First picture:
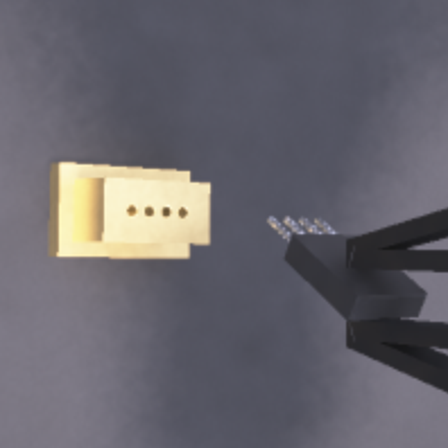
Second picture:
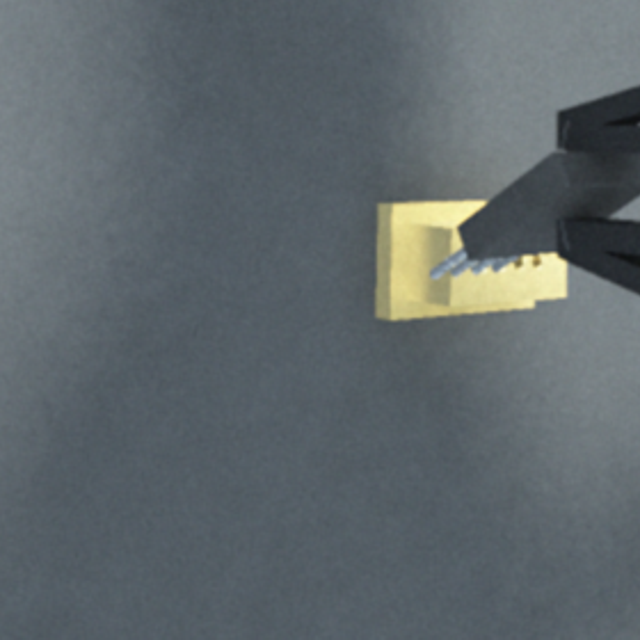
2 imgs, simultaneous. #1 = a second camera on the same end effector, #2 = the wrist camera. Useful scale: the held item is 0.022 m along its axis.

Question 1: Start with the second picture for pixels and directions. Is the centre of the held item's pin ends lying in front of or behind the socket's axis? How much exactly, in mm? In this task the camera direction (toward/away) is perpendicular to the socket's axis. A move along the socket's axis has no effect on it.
in front, 14.2 mm
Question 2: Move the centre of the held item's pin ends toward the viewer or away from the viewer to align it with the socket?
away
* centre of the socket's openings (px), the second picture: (510, 263)
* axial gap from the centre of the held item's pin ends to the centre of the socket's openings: 10.3 mm
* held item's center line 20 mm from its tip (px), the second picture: (594, 177)
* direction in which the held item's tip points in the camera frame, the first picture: [-0.58, -0.49, 0.65]
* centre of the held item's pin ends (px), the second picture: (464, 271)
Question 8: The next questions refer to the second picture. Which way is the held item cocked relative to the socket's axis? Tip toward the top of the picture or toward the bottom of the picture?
down
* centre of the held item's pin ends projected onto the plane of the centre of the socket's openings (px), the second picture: (401, 263)
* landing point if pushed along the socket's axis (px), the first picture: (247, 220)
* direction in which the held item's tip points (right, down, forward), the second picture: [-0.64, 0.49, 0.60]
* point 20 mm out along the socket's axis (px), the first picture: (251, 210)
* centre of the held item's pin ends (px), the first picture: (294, 220)
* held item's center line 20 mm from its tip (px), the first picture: (380, 299)
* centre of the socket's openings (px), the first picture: (158, 211)
